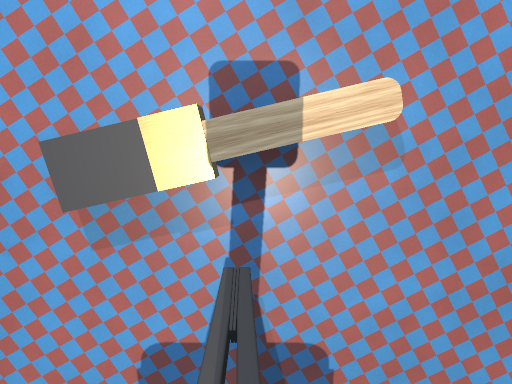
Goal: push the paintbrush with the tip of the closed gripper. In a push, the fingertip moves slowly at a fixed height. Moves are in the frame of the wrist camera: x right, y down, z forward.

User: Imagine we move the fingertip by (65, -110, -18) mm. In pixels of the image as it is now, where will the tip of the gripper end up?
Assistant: (390, 21)

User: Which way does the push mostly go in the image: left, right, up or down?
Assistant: up

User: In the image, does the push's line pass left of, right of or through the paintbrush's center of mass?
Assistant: Right of it

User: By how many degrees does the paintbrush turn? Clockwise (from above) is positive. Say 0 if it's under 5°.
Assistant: -21
